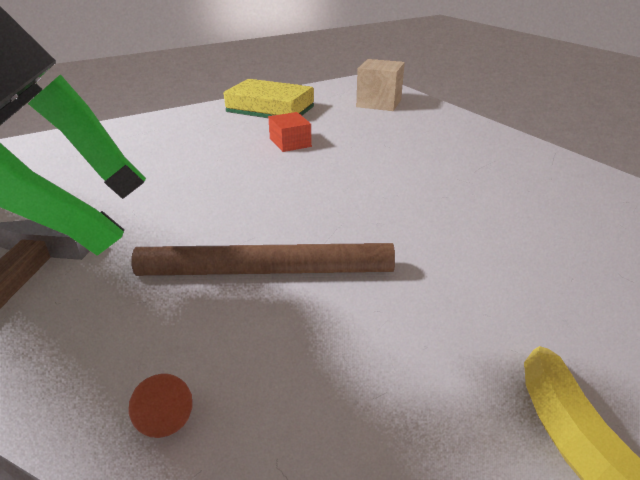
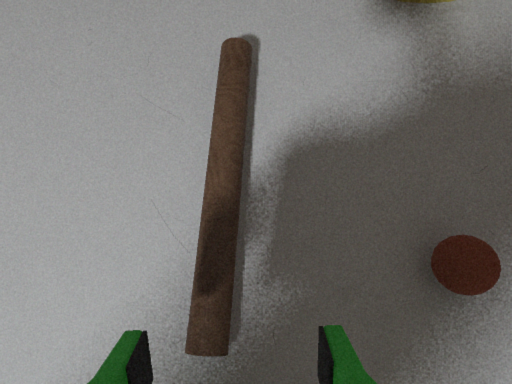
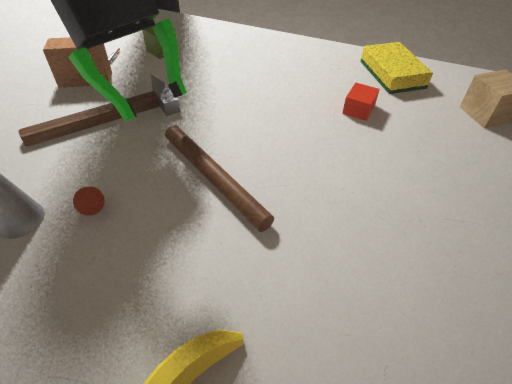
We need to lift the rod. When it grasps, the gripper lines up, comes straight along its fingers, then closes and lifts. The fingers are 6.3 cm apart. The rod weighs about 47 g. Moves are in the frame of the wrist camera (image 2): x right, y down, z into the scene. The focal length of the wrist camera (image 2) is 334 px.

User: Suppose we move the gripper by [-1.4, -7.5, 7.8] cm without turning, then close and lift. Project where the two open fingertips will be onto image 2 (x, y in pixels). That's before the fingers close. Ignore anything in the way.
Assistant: [167, 169] and [271, 167]

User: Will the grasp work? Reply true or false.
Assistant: true
